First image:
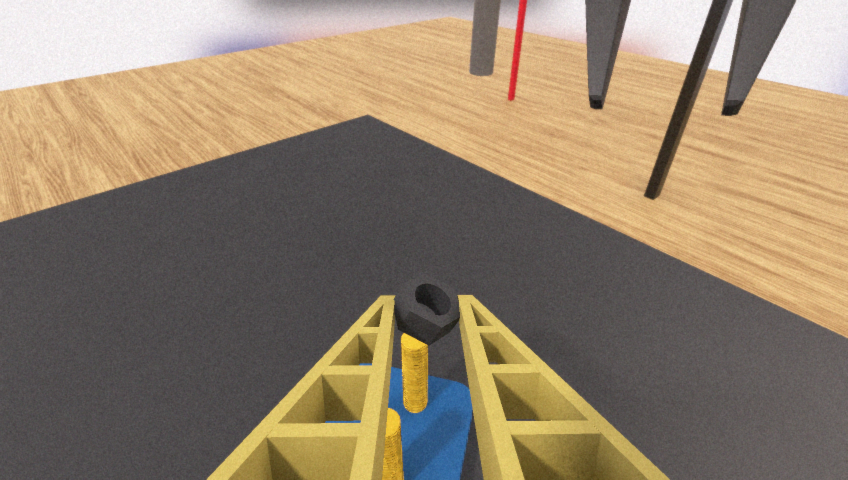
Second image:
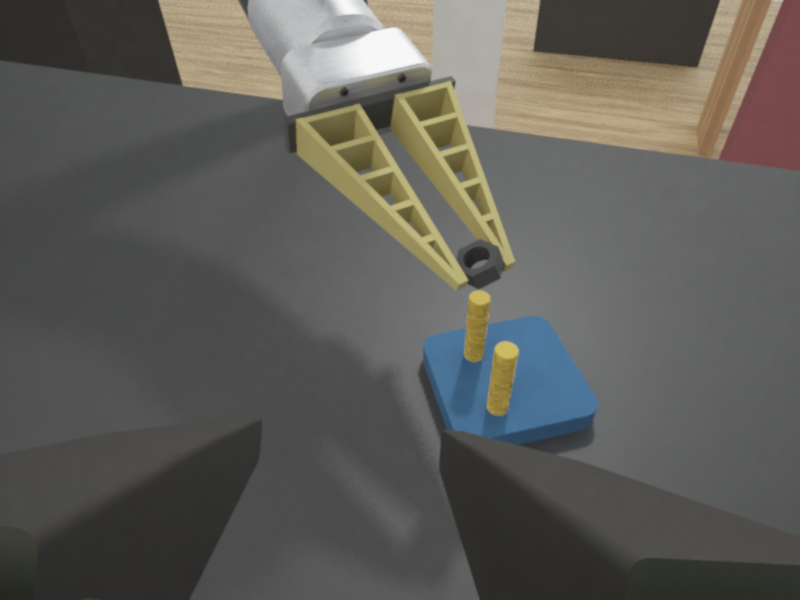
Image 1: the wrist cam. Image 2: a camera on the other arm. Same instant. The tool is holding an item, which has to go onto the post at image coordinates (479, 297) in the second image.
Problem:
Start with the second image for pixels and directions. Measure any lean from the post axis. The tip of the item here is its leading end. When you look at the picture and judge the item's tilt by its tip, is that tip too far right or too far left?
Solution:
The tip is too far right.
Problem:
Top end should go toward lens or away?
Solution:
away
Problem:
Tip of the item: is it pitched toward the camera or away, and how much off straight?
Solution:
Away, 13°
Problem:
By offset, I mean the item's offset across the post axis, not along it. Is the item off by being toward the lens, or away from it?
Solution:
Toward the lens, 20.8 mm.
